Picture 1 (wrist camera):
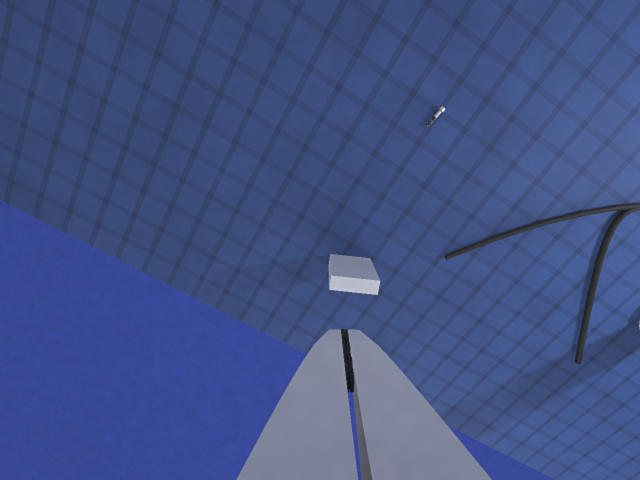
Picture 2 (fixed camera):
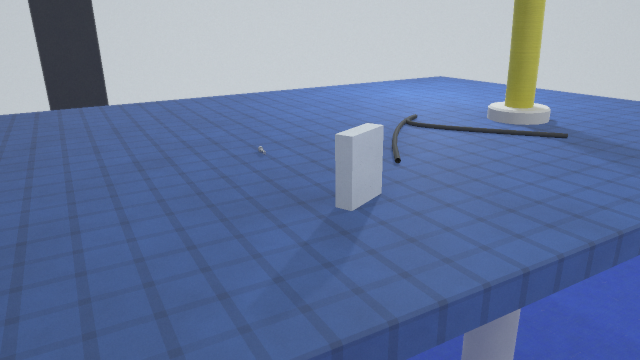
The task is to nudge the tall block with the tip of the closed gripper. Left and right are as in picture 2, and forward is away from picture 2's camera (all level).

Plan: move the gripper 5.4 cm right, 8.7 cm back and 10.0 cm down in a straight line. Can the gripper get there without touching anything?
Yes
